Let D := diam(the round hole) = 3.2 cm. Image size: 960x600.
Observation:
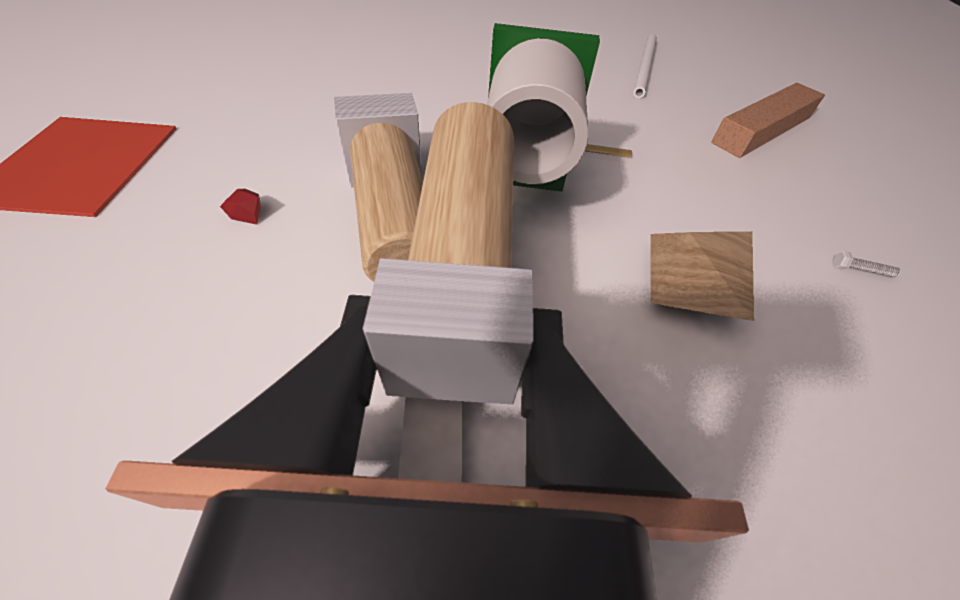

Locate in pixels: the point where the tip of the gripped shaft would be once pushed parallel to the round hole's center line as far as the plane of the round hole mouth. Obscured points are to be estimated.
(475, 132)
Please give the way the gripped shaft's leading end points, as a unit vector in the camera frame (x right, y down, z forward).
[0.05, -0.83, 0.56]
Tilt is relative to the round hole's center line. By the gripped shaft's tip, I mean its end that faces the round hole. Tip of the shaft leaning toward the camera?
Yes
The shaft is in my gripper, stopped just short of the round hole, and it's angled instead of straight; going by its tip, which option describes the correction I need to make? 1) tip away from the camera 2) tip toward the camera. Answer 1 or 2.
1
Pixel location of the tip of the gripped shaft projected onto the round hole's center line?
(533, 144)
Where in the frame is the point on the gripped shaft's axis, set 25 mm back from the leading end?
(469, 179)
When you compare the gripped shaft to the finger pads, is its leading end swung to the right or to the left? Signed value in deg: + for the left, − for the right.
0
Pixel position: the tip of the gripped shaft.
(473, 137)
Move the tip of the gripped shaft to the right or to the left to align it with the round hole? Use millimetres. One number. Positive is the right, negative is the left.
23.5
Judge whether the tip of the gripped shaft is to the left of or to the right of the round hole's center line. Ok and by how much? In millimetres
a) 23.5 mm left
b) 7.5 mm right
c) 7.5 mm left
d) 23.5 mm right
a
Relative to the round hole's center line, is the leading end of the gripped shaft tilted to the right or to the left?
Left
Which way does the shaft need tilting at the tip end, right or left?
Right
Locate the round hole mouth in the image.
(533, 139)
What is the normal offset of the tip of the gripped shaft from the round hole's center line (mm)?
23.5
